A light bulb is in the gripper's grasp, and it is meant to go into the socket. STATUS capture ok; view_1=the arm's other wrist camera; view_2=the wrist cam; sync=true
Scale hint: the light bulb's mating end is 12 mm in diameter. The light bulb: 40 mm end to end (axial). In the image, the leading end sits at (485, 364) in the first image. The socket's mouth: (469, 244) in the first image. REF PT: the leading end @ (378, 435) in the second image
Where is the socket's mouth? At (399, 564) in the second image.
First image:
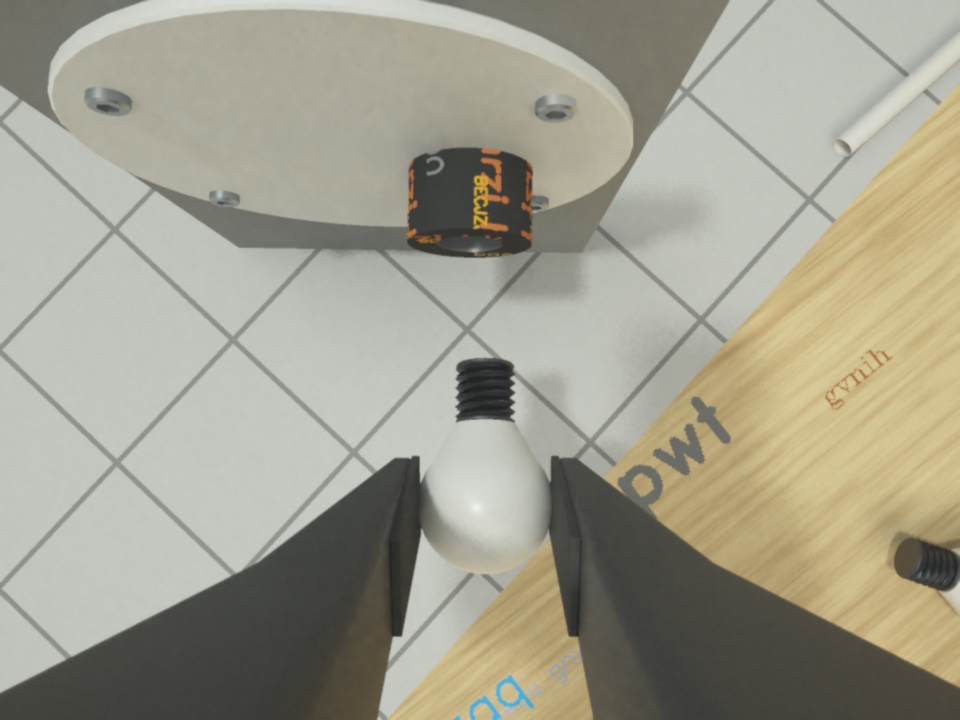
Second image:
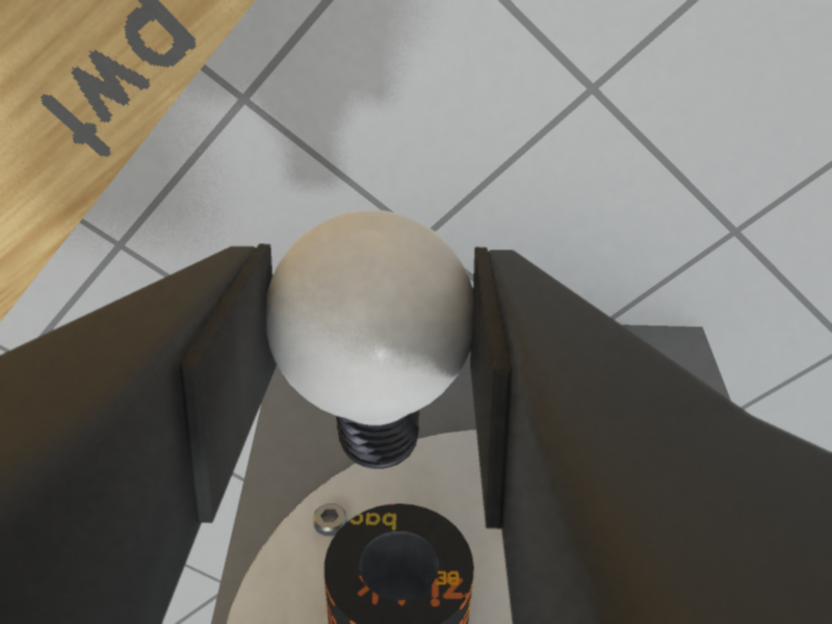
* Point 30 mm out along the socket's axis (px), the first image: (466, 401)
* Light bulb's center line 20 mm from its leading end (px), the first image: (485, 465)
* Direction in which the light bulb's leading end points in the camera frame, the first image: [0.00, -0.97, 0.23]
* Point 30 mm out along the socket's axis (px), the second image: (400, 436)
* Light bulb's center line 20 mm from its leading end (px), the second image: (373, 351)
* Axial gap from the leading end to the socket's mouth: 22.4 mm
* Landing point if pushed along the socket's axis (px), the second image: (380, 528)
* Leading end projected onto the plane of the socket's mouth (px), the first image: (487, 252)

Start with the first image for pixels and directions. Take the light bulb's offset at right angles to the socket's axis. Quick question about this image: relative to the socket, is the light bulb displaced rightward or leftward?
It's displaced rightward.

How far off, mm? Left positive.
-3.4 mm

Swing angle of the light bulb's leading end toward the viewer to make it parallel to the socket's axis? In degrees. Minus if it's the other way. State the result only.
9

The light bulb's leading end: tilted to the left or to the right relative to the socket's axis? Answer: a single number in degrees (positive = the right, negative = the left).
-1

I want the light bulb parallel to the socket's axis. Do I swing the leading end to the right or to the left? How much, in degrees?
1° right

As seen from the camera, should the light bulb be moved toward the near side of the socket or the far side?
near
